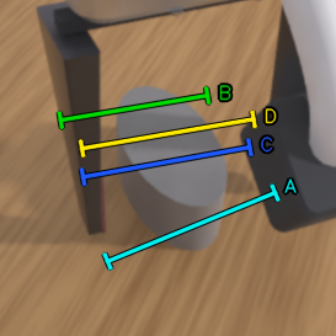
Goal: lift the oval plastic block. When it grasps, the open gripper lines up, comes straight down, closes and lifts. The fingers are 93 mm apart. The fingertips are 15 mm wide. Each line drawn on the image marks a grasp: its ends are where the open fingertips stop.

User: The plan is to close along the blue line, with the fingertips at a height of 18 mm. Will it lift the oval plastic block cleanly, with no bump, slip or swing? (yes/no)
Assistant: yes
